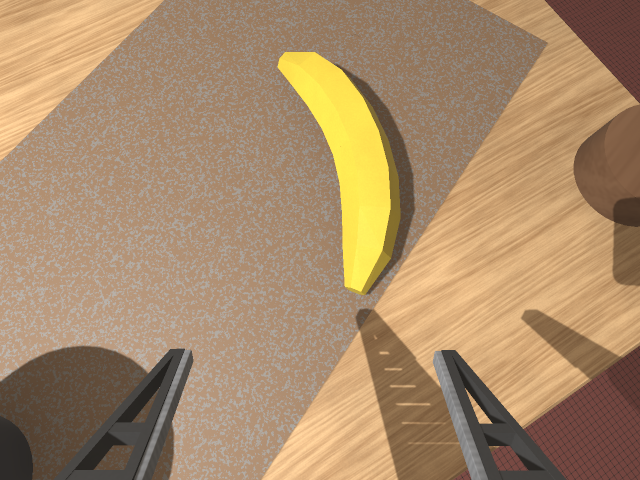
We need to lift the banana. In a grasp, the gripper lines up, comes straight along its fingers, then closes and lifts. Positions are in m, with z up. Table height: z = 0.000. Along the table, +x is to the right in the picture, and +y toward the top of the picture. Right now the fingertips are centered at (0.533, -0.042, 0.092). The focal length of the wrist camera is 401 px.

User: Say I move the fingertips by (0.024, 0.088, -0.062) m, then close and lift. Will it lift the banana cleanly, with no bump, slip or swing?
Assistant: No.

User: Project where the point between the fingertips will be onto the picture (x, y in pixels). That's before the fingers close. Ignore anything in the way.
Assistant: (364, 164)

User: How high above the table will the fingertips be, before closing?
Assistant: 0.029 m

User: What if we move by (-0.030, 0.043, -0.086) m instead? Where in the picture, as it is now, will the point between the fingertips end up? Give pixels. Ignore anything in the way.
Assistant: (255, 265)

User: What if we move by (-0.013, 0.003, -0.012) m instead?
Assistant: (272, 345)

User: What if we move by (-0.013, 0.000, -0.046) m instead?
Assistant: (279, 354)

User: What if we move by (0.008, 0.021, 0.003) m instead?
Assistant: (342, 277)
